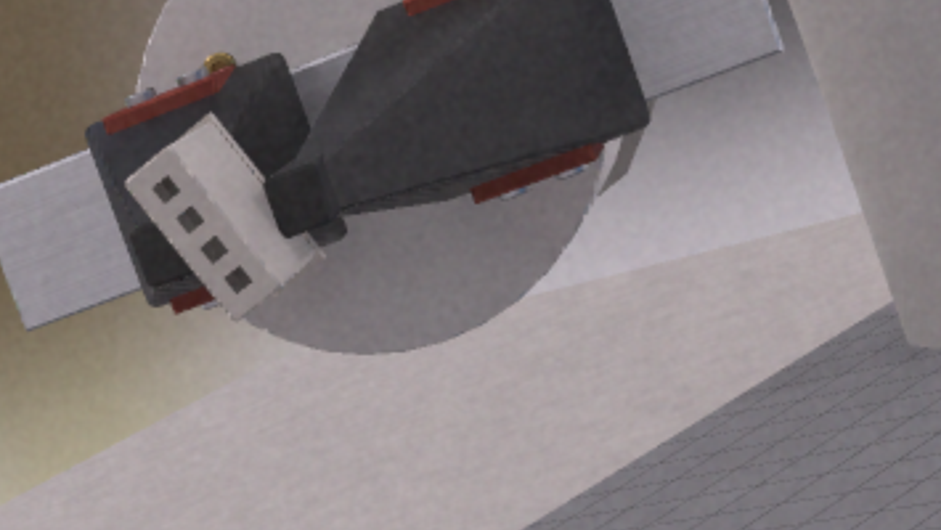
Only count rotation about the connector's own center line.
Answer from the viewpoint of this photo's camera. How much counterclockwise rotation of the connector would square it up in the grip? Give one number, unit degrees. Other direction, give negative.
-19

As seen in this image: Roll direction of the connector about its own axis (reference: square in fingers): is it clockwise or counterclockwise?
Counterclockwise

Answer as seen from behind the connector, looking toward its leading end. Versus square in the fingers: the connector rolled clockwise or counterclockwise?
Clockwise

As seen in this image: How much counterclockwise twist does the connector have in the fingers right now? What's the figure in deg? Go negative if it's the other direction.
19
